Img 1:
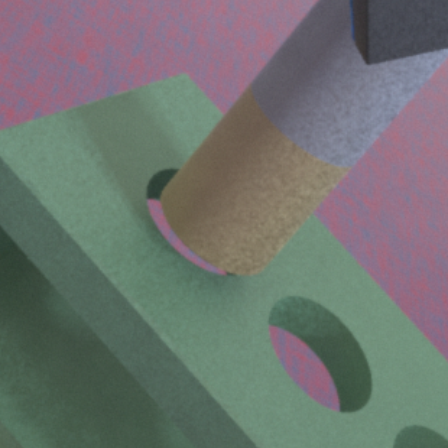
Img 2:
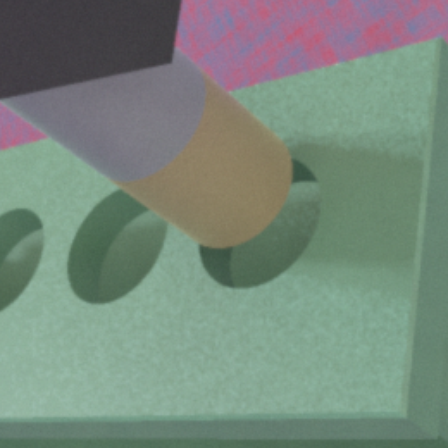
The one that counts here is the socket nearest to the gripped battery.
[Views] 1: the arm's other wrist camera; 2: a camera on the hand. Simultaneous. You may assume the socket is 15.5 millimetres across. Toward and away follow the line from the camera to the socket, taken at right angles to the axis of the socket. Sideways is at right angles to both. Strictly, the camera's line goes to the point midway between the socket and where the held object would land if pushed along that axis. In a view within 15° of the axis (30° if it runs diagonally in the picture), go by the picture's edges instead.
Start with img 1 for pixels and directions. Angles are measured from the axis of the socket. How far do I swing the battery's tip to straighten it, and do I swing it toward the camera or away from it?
4°, away from the camera

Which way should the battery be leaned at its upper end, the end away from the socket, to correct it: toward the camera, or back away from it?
Toward the camera

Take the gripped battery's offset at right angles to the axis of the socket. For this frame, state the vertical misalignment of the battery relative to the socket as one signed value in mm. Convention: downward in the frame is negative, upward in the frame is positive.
-1.6 mm

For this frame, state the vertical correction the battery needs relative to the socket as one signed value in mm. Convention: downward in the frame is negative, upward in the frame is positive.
+1.6 mm

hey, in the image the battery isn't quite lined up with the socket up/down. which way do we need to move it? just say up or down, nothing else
up

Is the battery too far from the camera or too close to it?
Too close to the camera, by 3.4 mm.

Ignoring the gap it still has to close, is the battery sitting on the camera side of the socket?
Yes

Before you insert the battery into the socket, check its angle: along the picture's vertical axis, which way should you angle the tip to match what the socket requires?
Up

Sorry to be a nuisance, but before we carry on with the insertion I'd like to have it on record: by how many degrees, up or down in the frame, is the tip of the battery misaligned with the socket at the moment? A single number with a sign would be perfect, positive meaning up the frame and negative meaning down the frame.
-5°
